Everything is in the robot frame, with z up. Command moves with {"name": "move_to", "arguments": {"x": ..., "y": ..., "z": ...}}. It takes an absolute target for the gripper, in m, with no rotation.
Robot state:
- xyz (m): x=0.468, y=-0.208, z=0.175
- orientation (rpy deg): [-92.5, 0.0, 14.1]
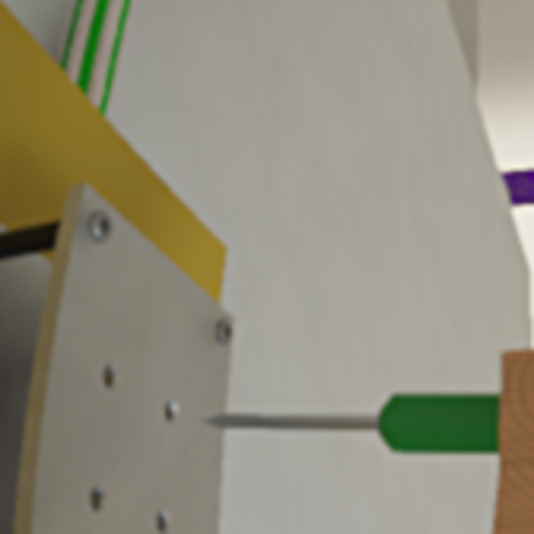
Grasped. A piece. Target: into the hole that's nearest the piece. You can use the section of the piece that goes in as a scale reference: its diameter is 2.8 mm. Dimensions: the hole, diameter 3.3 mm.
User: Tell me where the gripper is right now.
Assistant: x=0.468, y=-0.208, z=0.175

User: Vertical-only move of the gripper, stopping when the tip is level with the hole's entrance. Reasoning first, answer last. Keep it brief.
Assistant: Now at x=0.468, y=-0.208, z=0.175
Move by x=0.000, y=0.000, z=-0.008
x: 0.468 + 0.000 = 0.468
y: -0.208 + 0.000 = -0.208
z: 0.175 - 0.008 = 0.167
=> {"name": "move_to", "arguments": {"x": 0.468, "y": -0.208, "z": 0.167}}

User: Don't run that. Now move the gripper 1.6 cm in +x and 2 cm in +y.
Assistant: {"name": "move_to", "arguments": {"x": 0.484, "y": -0.188, "z": 0.175}}
